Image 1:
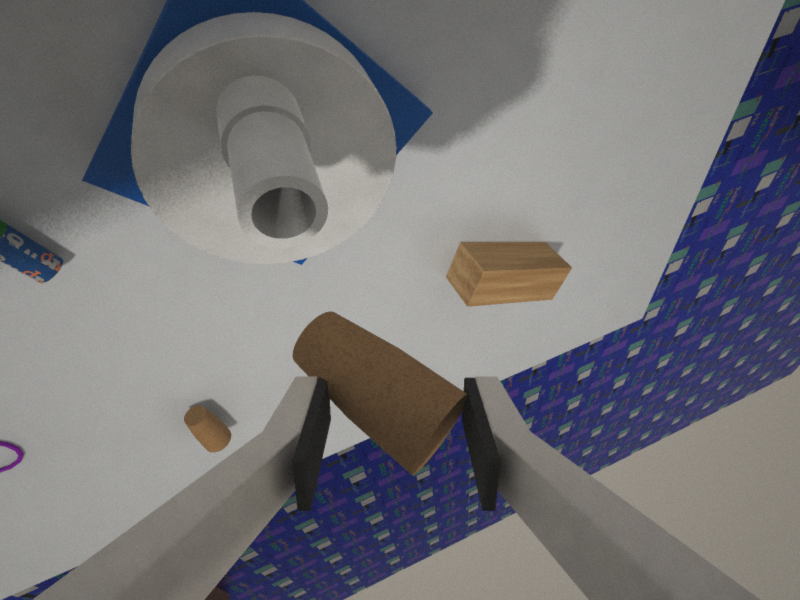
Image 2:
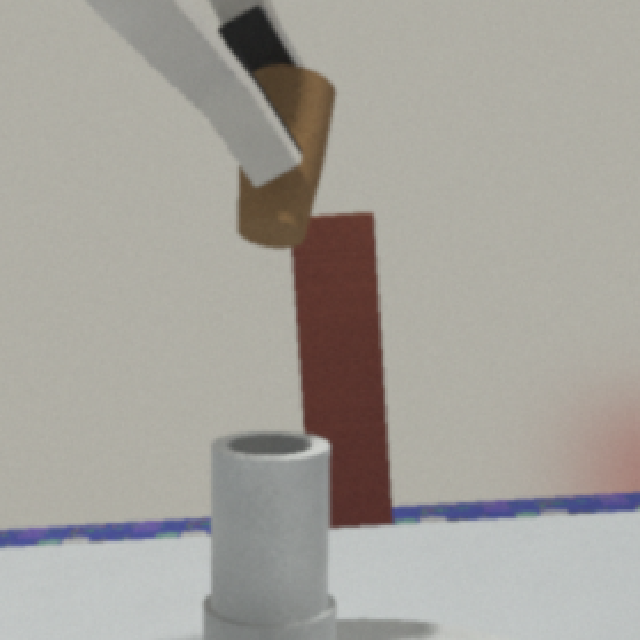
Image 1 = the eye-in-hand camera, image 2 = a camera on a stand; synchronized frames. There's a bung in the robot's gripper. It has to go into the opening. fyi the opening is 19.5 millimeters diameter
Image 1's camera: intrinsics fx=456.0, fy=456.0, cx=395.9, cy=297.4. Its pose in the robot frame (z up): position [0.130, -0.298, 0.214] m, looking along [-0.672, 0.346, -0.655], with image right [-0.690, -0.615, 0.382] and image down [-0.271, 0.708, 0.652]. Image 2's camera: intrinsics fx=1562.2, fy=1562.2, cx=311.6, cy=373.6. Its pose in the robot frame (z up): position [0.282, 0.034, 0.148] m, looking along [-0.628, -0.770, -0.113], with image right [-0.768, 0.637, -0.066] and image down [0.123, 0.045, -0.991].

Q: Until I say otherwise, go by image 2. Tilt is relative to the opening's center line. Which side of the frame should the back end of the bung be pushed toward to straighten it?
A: Left
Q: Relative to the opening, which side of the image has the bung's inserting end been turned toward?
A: Left
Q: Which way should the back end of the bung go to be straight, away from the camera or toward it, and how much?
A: Toward the camera, 32 degrees.
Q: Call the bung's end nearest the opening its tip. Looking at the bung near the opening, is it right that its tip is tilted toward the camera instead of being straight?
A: Yes
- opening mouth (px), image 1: (284, 214)
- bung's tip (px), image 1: (316, 338)
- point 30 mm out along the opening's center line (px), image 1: (302, 283)
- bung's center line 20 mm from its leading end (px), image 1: (379, 386)
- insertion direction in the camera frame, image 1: [-0.31, -0.73, 0.61]
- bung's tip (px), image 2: (270, 233)
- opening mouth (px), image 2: (270, 444)
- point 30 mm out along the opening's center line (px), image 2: (270, 315)
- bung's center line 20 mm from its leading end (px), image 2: (282, 154)
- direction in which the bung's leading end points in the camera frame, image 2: [-0.12, 0.93, -0.35]
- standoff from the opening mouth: 48.4 mm
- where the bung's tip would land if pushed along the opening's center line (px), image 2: (270, 444)
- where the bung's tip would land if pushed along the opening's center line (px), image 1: (284, 214)
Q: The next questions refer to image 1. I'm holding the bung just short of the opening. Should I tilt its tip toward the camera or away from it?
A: Away from the camera.
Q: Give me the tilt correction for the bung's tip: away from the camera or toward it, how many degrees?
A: Away from the camera, 4°
